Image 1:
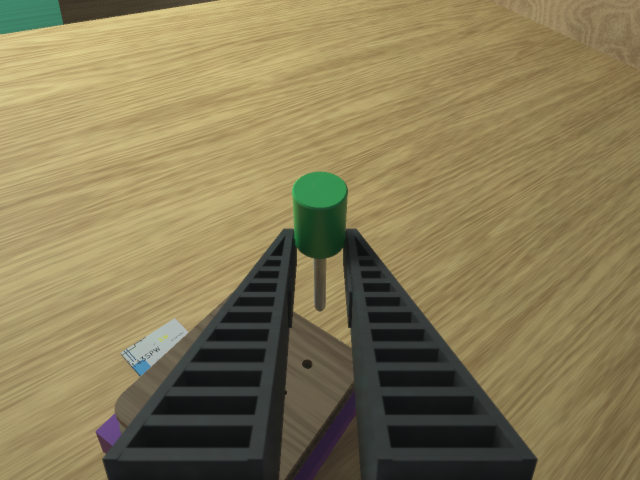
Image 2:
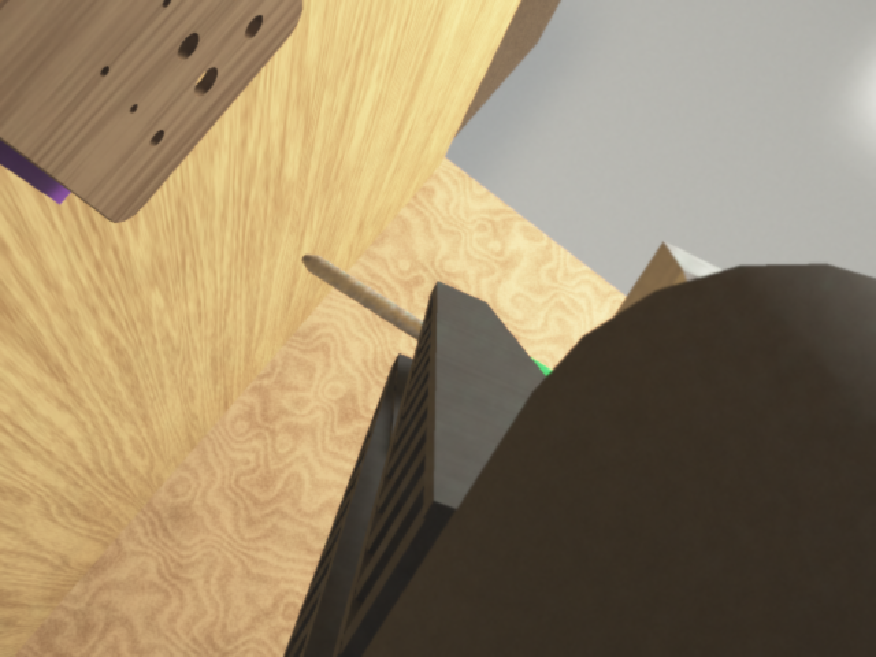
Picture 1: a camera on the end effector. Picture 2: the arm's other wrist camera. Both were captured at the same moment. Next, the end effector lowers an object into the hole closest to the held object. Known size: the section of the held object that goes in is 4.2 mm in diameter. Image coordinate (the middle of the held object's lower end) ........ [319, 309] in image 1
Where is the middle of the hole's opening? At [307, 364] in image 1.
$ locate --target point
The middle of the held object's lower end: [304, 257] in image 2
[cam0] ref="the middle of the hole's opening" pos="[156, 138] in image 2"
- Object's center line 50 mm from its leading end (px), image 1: [319, 216]
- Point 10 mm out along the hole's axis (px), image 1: [310, 351]
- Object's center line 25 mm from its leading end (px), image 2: [399, 317]
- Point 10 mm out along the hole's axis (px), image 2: [192, 166]
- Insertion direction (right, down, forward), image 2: [-0.79, -0.61, 0.00]
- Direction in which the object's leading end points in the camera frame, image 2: [-0.84, -0.53, 0.12]
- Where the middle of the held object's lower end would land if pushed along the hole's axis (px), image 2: [149, 138]
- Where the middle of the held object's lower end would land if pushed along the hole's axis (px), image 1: [306, 370]
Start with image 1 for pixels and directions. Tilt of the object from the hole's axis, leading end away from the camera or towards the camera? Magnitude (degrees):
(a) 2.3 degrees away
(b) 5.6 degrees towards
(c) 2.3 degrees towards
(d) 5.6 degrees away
d
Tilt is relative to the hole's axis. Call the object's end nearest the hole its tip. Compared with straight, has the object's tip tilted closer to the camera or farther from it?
Farther from the camera.
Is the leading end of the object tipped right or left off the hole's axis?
Right
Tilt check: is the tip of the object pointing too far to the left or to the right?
right
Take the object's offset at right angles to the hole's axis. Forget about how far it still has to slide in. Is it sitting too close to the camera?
Yes
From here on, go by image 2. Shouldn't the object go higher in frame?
Yes
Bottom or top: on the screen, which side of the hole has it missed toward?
bottom
